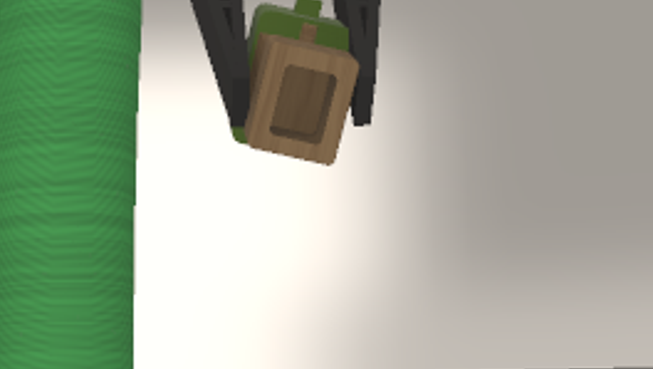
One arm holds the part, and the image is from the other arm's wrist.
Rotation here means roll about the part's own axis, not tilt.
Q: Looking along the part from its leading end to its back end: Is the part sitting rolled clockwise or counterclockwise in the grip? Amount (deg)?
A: 14 degrees clockwise
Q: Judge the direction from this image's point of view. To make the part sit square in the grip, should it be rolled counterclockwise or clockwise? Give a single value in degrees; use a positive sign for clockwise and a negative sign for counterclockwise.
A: -14
